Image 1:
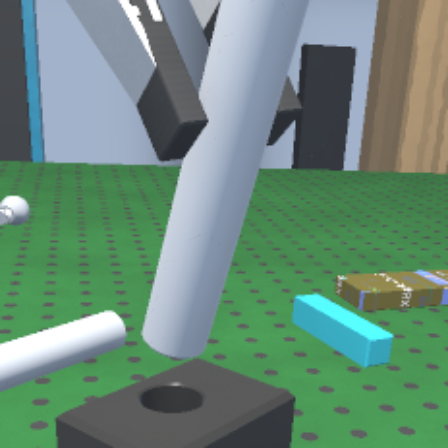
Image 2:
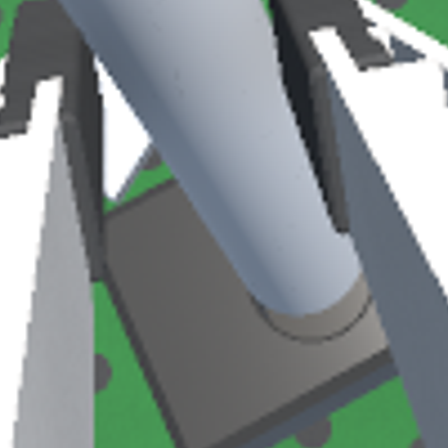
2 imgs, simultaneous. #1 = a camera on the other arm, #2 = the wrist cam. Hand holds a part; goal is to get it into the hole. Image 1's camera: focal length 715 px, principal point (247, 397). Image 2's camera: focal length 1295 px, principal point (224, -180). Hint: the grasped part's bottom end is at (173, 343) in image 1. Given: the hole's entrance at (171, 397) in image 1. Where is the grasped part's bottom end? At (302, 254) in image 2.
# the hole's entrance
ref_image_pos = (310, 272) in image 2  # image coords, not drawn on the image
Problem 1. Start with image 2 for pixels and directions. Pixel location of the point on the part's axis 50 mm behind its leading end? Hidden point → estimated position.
(207, 78)
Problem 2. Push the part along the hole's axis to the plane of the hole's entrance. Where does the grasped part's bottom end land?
(310, 271)
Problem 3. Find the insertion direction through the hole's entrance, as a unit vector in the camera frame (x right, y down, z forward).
[0.12, 0.45, 0.88]
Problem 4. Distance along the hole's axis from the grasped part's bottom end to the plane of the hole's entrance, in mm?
16 mm
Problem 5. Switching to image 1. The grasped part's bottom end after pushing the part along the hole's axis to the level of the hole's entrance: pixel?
(172, 397)
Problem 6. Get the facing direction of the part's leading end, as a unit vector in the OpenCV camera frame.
[-0.28, 0.79, 0.54]
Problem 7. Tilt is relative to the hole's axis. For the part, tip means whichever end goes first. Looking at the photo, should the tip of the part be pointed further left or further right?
It should be pointed further right.
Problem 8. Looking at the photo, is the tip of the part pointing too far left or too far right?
It's pointing too far left.
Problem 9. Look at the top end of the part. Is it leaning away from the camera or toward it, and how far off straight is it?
Toward the camera, 10 degrees
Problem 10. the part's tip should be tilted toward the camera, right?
yes
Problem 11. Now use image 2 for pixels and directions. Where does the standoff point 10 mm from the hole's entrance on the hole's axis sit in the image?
(306, 262)
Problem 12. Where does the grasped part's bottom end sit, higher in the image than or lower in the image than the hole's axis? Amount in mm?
0 mm
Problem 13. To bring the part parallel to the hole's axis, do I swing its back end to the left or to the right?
Right
